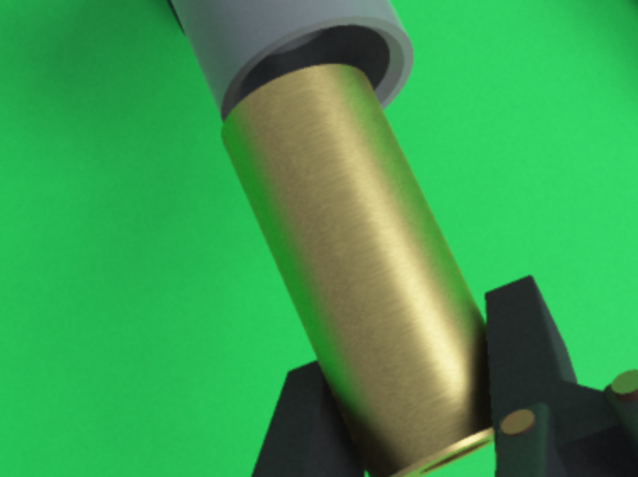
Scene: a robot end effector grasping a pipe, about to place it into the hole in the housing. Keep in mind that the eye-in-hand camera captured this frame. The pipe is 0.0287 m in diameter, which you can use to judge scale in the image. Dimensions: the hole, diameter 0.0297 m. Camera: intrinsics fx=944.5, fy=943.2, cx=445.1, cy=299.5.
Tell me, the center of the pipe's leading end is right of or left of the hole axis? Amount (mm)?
5.8 mm left
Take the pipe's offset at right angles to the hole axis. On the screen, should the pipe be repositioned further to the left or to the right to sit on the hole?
It should be repositioned further to the right.
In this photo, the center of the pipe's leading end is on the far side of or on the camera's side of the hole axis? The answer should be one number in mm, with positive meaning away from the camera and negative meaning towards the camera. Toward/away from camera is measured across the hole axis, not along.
-1.4
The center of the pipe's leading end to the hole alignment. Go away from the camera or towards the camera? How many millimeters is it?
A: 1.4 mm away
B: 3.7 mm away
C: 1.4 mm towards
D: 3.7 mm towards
A
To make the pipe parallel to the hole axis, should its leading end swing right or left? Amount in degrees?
0°
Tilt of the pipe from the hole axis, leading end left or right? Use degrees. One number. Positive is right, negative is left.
0
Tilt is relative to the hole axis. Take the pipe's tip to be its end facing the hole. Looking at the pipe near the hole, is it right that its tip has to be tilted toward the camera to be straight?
No
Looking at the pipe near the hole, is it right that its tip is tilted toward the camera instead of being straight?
Yes
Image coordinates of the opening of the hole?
(320, 89)
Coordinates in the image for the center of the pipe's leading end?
(296, 112)
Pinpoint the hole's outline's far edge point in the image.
(336, 127)
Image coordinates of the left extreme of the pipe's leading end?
(224, 144)
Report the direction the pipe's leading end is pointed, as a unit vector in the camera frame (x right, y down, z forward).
[-0.42, -0.88, 0.21]
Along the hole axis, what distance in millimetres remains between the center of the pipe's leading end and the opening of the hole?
3.3 mm
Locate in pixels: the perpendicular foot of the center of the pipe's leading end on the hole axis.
(326, 103)
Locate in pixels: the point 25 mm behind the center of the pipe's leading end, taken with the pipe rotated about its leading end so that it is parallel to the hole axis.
(347, 226)
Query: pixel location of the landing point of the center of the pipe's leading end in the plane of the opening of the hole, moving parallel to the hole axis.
(289, 98)
